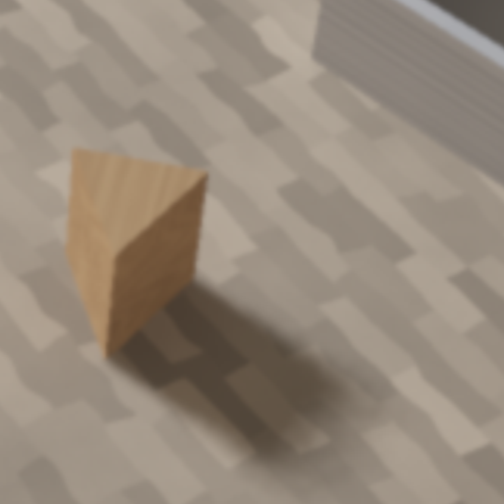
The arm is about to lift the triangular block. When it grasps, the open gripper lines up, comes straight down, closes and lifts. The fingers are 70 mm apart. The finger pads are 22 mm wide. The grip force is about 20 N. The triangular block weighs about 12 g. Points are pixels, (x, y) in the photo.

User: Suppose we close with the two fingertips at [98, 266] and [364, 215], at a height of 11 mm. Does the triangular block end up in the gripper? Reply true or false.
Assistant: false
